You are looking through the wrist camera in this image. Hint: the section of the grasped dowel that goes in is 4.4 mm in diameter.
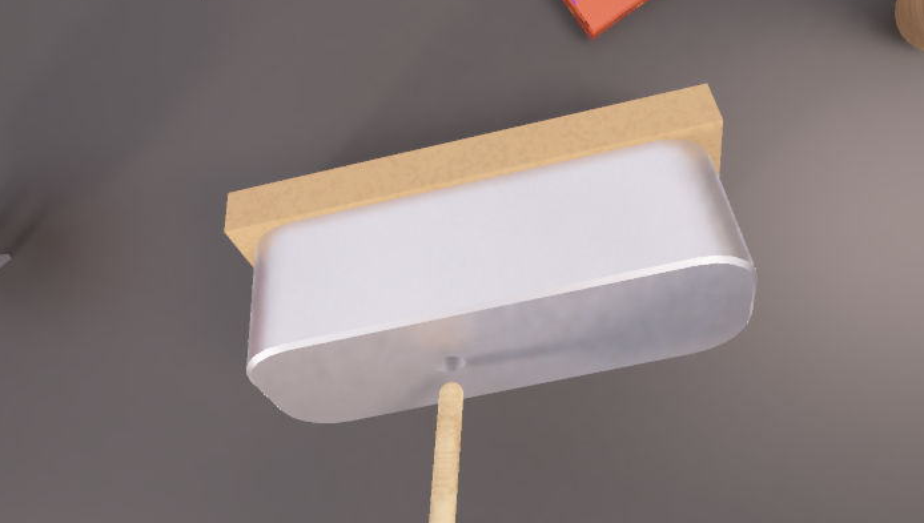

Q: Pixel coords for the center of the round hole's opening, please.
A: (449, 364)
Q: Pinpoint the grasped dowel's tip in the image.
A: (452, 382)
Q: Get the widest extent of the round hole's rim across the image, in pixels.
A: 32 px
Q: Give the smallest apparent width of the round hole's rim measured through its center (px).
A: 15 px
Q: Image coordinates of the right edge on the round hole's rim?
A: (465, 362)
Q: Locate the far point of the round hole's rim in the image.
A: (450, 371)
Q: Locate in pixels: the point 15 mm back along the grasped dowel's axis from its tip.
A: (446, 465)
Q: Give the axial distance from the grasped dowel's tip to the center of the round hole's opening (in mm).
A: 3.5 mm
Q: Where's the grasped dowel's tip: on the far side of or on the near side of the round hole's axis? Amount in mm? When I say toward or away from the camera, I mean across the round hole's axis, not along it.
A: far side, 0.6 mm
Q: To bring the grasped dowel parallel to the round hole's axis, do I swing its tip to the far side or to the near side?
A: far side
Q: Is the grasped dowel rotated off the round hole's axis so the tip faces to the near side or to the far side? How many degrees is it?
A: near side, 5 deg
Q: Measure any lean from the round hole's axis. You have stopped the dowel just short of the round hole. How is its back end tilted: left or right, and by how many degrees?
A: Left, 10°
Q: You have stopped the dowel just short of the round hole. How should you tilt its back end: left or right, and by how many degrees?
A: Right, 10°
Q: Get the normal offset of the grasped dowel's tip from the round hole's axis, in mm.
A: 0.6 mm
